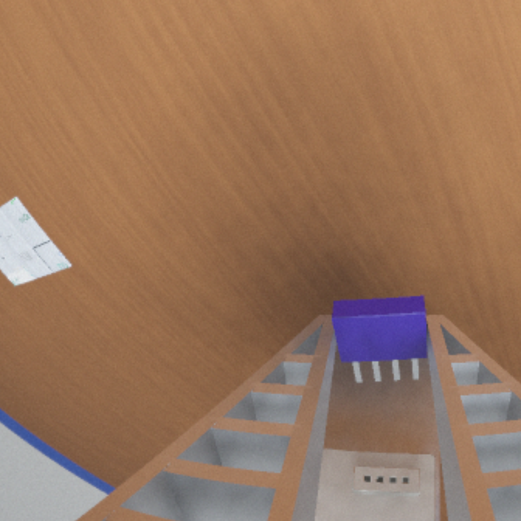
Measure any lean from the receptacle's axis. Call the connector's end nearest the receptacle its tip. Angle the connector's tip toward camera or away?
away
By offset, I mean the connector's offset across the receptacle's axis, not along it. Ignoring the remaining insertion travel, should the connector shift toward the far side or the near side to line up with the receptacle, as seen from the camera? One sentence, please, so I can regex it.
It should shift toward the near side.
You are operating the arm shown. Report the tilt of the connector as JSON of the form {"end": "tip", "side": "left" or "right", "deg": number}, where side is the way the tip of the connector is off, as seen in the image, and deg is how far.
{"end": "tip", "side": "right", "deg": 4}
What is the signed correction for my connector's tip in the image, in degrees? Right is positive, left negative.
-4°
